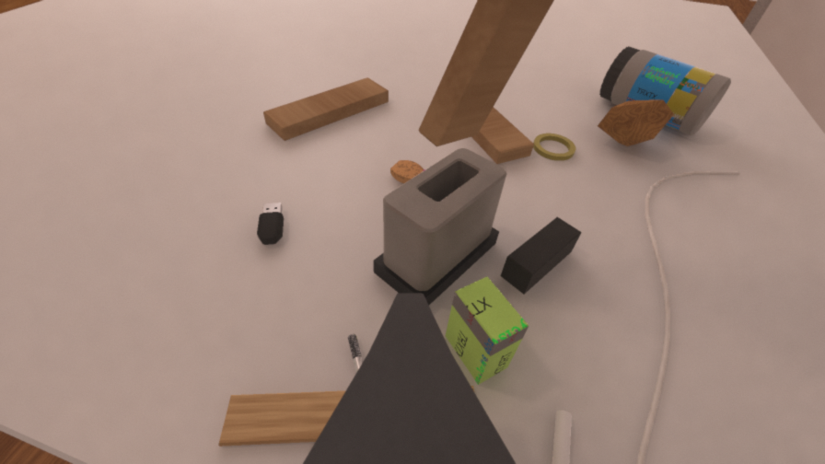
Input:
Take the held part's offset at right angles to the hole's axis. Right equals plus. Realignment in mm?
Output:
4 mm
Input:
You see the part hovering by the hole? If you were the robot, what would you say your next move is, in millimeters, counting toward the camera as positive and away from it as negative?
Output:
-8 mm
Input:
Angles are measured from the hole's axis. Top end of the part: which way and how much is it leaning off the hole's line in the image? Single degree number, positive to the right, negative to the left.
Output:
18°
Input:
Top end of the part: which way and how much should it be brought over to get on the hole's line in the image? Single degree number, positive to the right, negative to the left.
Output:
-18°
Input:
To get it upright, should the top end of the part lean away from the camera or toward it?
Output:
toward
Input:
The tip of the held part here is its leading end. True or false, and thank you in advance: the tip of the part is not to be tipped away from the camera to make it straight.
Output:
False
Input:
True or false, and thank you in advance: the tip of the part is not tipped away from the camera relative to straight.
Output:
True
